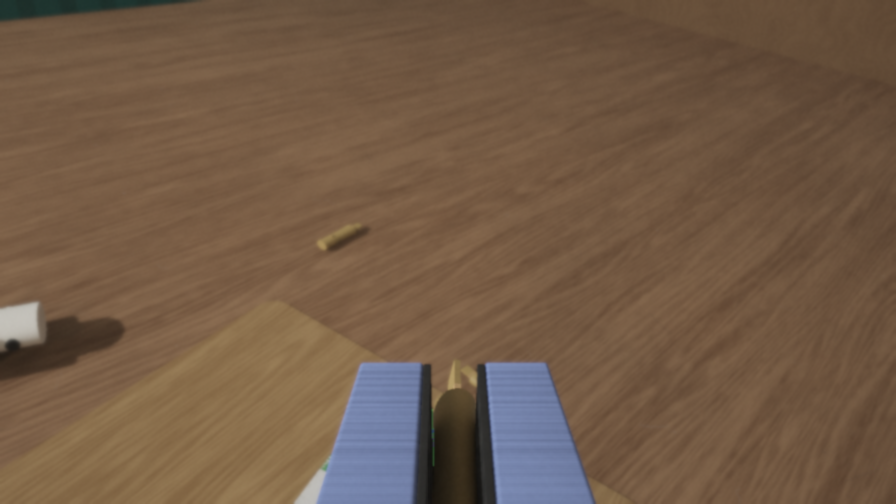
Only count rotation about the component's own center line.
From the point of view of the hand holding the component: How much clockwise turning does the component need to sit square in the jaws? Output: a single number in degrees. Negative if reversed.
-11
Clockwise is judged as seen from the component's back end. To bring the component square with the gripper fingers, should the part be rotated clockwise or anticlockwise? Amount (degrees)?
anticlockwise, 11°
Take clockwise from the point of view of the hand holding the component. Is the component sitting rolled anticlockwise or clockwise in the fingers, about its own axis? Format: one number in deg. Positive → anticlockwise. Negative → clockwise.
-11
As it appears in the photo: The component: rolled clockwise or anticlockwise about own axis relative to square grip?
clockwise
